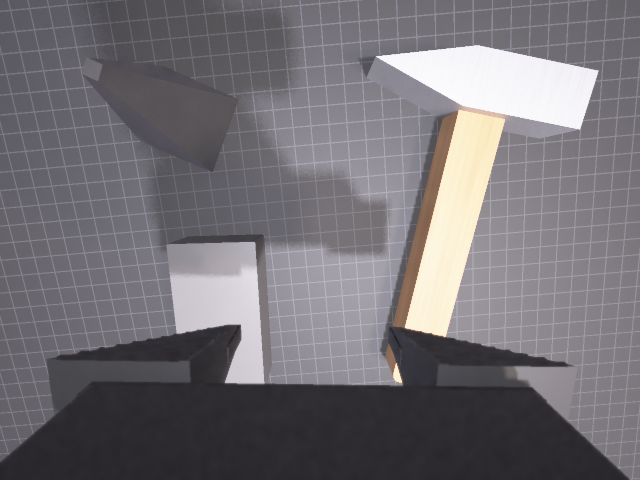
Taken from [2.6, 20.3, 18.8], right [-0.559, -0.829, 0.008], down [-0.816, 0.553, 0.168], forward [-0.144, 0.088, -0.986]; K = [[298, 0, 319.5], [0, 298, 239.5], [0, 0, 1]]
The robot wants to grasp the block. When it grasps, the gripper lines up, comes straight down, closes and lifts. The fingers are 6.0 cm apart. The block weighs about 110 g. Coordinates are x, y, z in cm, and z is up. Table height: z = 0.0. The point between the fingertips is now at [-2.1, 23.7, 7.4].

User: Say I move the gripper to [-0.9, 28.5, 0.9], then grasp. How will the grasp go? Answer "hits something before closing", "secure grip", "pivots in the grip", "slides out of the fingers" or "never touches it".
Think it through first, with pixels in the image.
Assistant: Open fingertips: [195, 308] and [290, 310]
Their height above the table: 0.9 cm
Way in: a finger hits the block at [181, 326].
Answer: hits something before closing

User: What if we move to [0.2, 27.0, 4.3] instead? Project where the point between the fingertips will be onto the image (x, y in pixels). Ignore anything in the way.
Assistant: [234, 303]

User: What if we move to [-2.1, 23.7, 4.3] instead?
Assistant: [315, 303]

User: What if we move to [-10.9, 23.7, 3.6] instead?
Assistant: [400, 417]

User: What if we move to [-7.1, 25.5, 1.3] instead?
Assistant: [336, 362]
